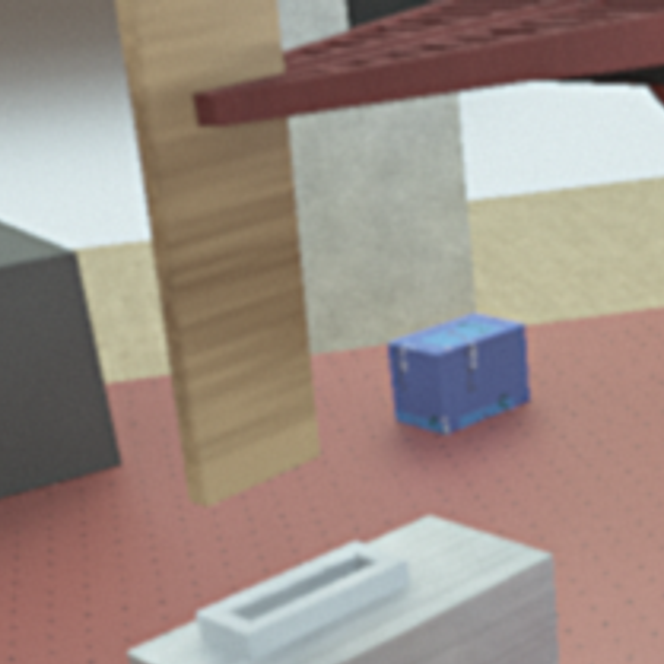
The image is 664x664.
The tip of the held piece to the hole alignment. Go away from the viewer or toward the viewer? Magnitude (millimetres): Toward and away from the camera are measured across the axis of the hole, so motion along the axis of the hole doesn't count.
8.8 mm toward
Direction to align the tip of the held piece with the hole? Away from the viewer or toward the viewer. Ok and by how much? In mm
8.8 mm toward
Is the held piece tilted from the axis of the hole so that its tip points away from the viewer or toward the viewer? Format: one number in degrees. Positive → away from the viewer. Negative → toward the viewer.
3
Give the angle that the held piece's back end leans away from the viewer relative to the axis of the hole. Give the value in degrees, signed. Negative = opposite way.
-3
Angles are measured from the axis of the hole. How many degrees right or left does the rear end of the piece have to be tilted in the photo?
2° left.
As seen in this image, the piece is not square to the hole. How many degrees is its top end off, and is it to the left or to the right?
2 degrees, to the right
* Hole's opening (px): (304, 585)
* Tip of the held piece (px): (256, 478)
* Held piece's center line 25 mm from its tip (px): (240, 339)
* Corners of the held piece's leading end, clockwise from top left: (189, 501), (303, 451), (320, 456), (206, 508)
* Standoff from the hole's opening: 17.6 mm
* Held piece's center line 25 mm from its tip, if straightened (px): (233, 337)
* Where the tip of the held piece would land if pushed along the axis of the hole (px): (271, 569)
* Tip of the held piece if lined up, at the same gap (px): (290, 492)
